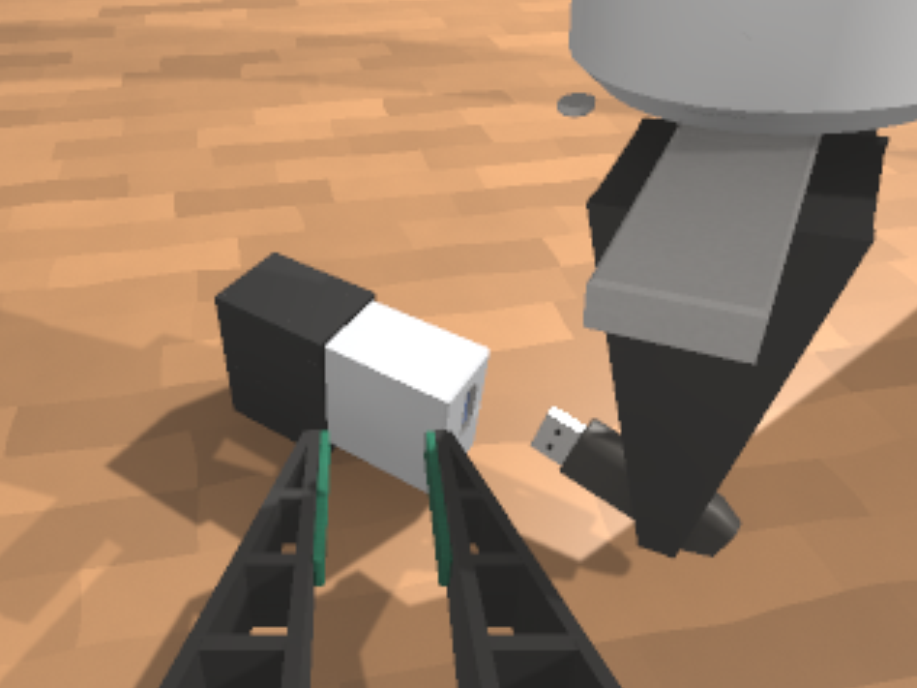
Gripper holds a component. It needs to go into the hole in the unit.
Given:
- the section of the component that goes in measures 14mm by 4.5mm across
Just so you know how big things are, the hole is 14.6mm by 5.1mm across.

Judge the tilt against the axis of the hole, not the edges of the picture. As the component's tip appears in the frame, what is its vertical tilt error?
Tip tilted up
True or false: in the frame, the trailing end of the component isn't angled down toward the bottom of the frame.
False
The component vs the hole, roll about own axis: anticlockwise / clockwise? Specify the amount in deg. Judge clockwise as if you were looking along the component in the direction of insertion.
Anticlockwise, 2 deg
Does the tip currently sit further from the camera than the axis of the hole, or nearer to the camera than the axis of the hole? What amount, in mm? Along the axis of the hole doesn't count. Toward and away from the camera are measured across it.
Can't tell exactly from this view: probably between 1.0 mm nearer and 12.0 mm further. I'd look again from closer, or from another side.
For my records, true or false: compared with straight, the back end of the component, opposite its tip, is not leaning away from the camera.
False
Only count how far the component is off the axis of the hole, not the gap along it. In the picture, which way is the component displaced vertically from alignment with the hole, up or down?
Up
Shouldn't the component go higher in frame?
No
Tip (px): (542, 424)
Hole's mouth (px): (469, 407)
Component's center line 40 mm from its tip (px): (697, 521)
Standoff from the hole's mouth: 17.2 mm
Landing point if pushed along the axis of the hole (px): (478, 395)
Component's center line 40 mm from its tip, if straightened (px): (712, 499)
